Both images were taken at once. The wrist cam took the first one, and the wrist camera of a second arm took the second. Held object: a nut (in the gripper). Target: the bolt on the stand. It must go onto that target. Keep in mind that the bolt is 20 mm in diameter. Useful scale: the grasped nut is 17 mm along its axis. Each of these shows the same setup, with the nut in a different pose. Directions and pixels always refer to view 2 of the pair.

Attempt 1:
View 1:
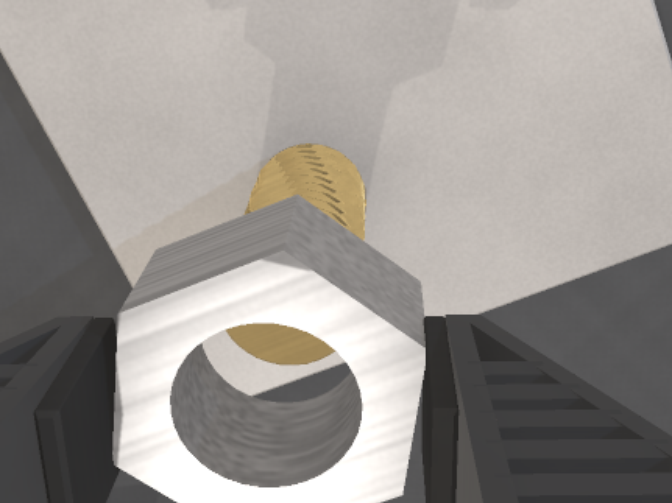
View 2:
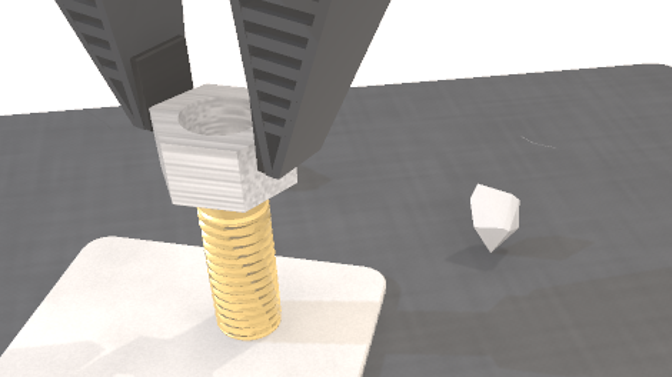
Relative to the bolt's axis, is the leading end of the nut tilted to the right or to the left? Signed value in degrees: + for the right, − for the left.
0

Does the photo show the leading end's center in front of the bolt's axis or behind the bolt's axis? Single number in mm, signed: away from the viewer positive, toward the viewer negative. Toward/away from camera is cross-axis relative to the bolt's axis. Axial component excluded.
0.0

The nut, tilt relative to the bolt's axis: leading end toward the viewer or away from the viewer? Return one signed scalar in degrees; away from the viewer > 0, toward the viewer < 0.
0

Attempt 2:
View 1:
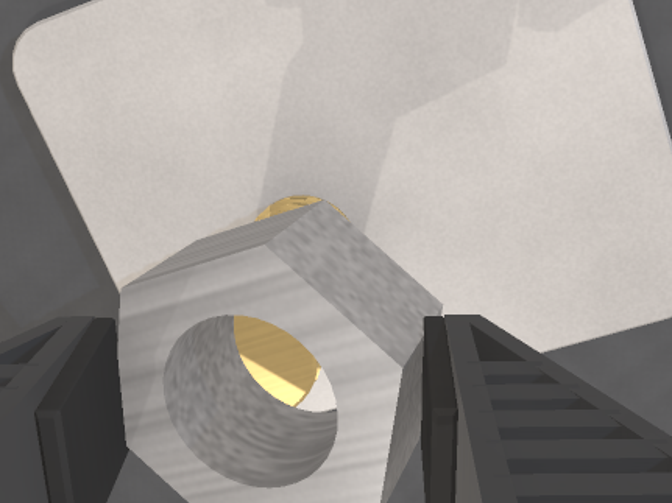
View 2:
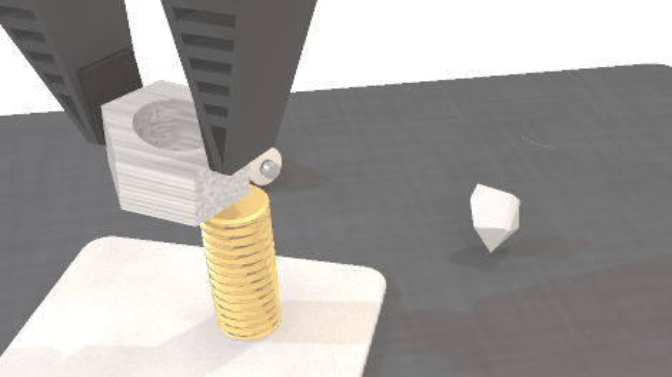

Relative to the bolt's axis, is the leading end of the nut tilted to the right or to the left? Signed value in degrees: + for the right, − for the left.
-7

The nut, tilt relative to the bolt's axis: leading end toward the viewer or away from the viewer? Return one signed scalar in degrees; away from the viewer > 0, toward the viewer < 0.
10

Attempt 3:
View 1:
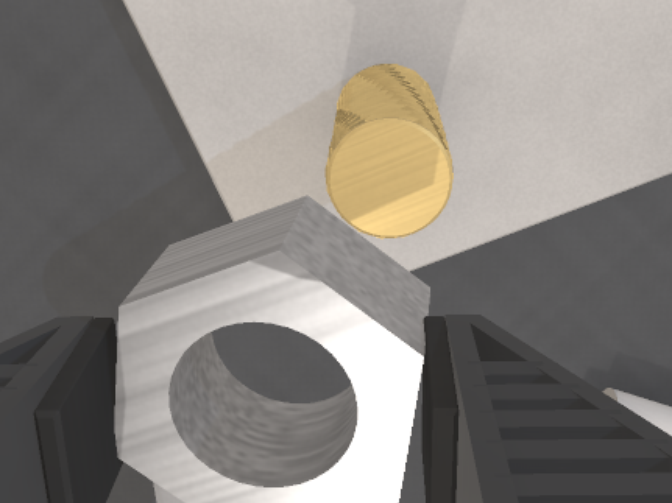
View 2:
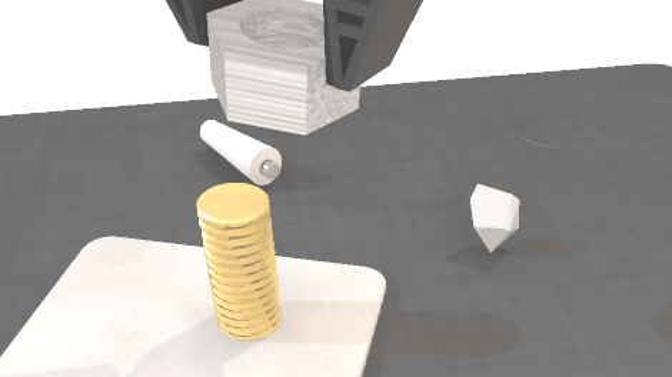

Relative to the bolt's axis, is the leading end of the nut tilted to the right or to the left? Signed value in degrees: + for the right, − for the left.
-4

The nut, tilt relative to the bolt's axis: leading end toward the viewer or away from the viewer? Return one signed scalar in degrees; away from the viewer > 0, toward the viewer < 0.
4
